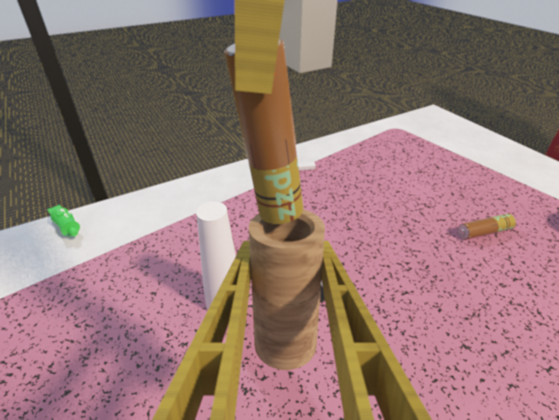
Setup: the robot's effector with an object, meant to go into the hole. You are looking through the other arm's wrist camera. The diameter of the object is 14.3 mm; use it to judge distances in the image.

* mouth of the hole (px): (286, 225)
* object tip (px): (281, 210)
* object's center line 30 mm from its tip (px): (266, 122)
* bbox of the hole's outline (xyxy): [262, 213, 310, 239]
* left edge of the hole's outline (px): (262, 225)
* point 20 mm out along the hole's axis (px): (287, 165)
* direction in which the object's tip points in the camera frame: [0.13, 0.80, 0.59]
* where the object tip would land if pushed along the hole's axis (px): (281, 215)
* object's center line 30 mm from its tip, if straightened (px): (281, 117)
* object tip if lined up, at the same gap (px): (286, 220)

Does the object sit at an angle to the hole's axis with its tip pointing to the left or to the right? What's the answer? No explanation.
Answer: right

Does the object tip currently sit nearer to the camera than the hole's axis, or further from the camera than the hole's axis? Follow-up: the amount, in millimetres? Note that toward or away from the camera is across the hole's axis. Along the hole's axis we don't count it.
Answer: further, 6 mm

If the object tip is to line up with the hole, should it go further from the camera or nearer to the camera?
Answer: nearer

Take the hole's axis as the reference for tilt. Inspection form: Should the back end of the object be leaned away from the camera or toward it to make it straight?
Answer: The back end should be leaned 7.4° away from the camera.

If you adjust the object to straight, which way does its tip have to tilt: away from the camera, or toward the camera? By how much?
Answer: Toward the camera, 7.4 degrees

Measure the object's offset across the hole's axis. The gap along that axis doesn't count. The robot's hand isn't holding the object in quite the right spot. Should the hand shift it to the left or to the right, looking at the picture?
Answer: It should shift it to the right.
